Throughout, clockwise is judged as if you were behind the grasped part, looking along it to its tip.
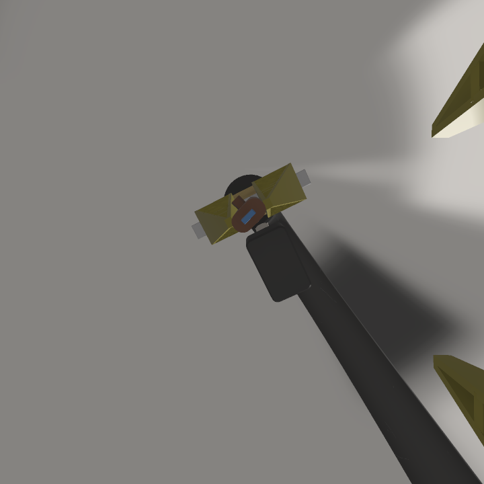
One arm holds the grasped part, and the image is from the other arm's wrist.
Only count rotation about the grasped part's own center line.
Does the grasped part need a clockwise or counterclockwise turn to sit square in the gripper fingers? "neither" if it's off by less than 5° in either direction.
counterclockwise
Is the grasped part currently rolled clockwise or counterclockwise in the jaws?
clockwise
